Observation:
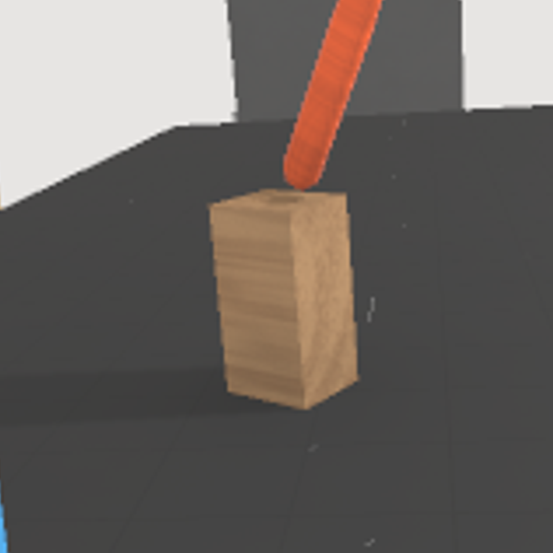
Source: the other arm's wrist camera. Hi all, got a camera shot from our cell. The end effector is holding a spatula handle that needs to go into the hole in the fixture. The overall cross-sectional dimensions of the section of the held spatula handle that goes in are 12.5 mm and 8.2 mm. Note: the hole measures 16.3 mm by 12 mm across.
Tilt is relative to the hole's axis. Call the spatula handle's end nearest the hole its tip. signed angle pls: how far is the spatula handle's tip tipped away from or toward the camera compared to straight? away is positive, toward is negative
+22°
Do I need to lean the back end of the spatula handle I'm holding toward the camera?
No.
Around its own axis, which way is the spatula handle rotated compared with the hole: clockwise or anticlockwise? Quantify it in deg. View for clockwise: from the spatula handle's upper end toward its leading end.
Hard to tell from this view: somewhere between 17 degrees clockwise and 23 degrees anticlockwise. I'd look again from closer, or from another side.
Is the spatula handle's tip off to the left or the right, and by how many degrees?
The left, 20°
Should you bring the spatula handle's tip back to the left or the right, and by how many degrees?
The right, 20°
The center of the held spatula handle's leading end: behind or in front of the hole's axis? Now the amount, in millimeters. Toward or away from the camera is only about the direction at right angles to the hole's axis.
Hard to tell from this view: somewhere between 3.0 mm in front and 21.0 mm behind. A closer look or another angle would help.
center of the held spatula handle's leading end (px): (296, 183)
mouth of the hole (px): (277, 199)
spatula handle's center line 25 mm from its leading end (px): (321, 111)
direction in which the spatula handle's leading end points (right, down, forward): [-0.32, 0.78, 0.54]
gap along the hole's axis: 2.0 mm
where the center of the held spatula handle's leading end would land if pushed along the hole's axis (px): (297, 189)
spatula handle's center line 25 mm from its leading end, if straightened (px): (290, 99)
